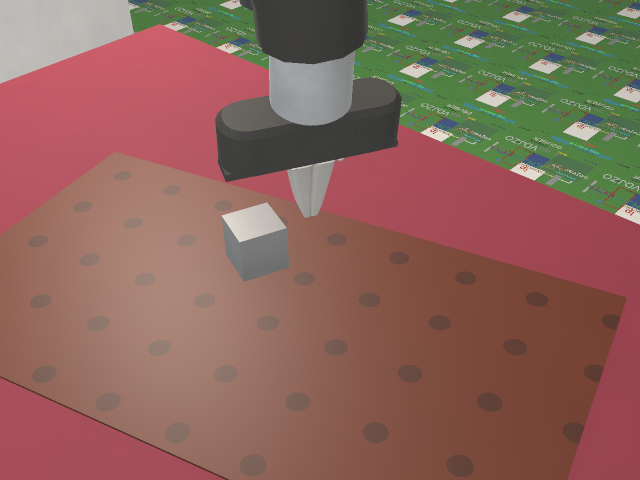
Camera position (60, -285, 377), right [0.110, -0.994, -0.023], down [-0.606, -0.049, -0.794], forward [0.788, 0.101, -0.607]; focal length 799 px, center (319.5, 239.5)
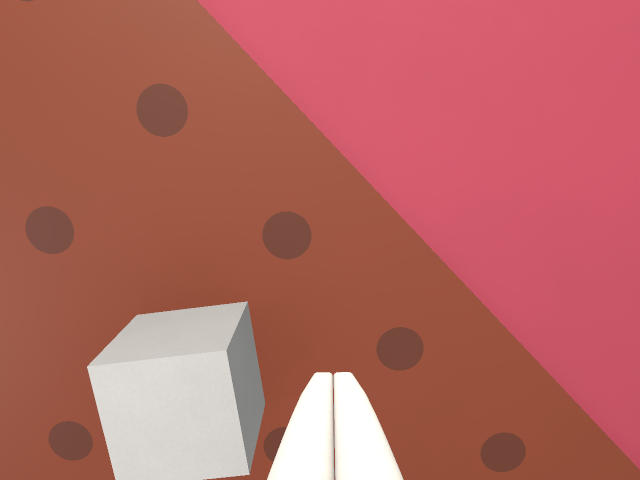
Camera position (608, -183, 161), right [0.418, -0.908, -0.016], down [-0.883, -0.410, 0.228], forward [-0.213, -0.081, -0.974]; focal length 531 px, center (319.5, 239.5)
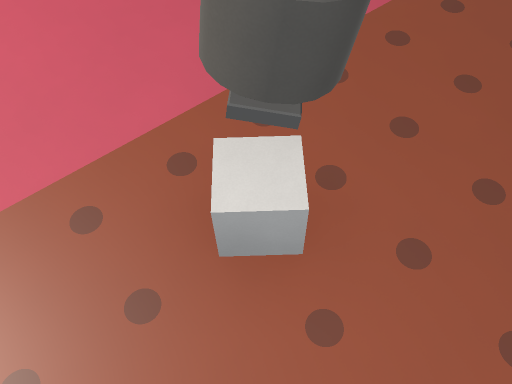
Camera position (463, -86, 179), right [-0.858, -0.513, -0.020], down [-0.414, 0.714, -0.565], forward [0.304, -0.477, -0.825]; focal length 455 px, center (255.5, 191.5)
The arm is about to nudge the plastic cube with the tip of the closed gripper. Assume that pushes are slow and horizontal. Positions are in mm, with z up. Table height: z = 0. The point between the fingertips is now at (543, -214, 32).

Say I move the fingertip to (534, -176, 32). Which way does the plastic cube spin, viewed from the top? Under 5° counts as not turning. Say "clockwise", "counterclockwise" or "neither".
counterclockwise

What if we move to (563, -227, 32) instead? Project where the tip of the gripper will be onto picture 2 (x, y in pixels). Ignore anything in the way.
(410, 348)
